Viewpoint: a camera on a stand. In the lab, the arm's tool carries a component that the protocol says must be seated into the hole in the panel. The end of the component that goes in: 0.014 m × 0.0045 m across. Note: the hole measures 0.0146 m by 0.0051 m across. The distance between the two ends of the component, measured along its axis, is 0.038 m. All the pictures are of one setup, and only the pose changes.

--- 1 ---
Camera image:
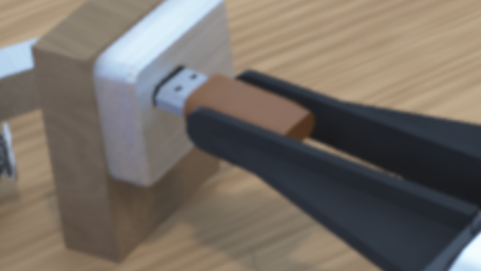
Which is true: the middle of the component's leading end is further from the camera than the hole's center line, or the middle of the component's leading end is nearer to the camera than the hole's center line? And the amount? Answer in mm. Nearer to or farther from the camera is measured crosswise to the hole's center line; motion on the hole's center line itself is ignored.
0 mm
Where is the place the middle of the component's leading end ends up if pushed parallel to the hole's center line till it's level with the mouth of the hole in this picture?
[169, 84]

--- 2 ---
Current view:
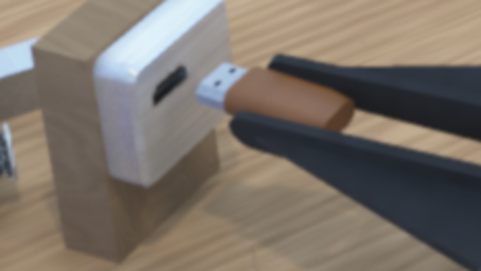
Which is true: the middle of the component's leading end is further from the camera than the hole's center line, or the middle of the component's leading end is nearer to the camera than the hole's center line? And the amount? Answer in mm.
4 mm further
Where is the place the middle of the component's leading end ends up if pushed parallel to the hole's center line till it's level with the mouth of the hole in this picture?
[181, 71]

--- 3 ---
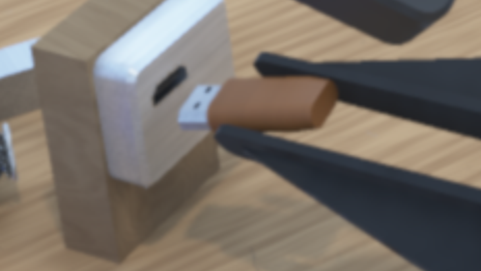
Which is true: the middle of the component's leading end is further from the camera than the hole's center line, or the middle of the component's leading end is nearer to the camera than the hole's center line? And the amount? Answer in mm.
5 mm nearer
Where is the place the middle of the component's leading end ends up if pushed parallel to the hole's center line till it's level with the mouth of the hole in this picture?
[155, 95]

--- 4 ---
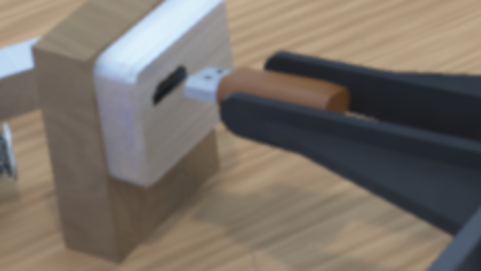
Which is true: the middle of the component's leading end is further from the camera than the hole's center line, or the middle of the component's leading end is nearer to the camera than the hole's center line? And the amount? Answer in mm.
2 mm nearer
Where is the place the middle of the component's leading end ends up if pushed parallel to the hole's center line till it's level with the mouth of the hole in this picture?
[167, 72]

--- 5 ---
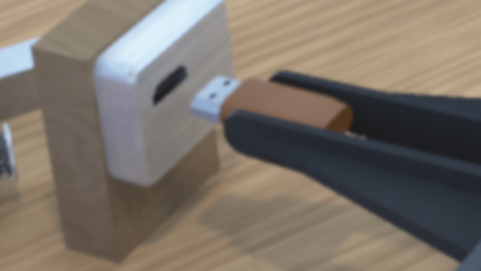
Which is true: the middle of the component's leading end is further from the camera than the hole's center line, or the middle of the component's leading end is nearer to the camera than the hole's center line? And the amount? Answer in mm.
0 mm
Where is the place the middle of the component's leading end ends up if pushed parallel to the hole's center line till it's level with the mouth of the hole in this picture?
[169, 83]
